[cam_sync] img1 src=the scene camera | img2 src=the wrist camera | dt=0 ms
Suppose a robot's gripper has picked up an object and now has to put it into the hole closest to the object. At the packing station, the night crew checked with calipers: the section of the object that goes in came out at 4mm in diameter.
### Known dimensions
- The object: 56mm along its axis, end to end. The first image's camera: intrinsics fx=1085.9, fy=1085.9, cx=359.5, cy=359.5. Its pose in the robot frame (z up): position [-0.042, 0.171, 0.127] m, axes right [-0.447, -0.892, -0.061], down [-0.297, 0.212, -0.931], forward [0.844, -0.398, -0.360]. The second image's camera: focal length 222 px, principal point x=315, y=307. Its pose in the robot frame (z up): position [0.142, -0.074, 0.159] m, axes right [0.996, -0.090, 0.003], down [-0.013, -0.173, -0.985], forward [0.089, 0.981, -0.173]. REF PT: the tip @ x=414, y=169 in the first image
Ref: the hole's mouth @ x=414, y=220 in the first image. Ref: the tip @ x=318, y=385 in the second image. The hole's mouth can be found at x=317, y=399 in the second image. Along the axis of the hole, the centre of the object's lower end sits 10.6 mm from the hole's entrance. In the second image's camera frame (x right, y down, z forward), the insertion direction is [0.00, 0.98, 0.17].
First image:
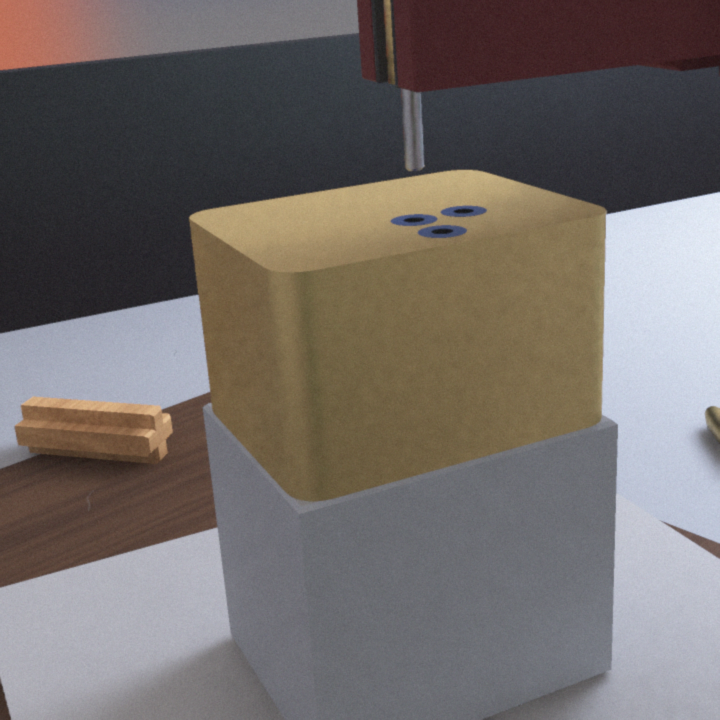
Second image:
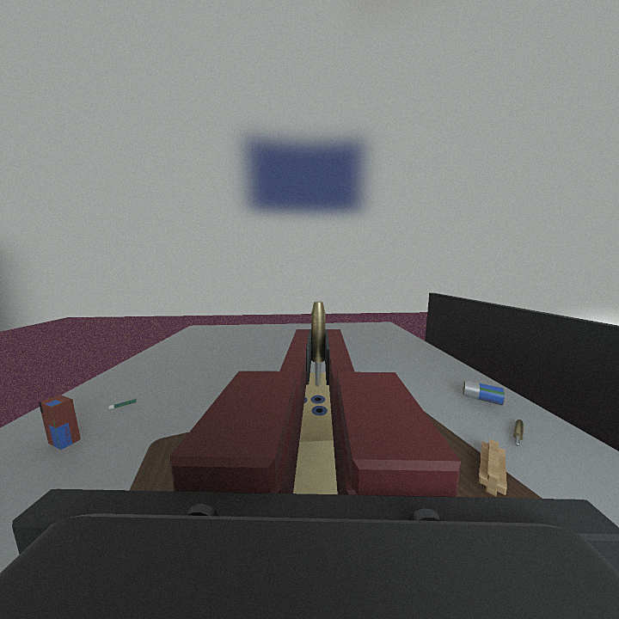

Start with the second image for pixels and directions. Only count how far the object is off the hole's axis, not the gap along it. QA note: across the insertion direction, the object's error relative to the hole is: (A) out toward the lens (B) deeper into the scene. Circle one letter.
A

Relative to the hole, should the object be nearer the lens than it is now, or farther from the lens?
Farther

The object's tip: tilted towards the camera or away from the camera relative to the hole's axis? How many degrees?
Towards, 1 degree

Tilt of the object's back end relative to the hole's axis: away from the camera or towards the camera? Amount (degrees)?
Away, 1 degree

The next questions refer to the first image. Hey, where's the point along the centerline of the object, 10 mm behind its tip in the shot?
x=412, y=121

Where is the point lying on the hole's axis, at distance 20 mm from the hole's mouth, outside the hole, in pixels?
x=409, y=124

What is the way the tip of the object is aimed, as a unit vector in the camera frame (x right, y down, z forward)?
[0.07, 0.93, 0.36]

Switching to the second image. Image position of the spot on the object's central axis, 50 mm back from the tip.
x=318, y=311

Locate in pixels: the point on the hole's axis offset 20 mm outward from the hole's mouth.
x=318, y=371

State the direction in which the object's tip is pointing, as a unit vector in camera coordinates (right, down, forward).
[0.00, 0.99, 0.16]

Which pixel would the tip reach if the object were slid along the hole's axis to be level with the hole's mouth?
x=318, y=399

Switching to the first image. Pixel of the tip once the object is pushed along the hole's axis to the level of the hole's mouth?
x=417, y=219
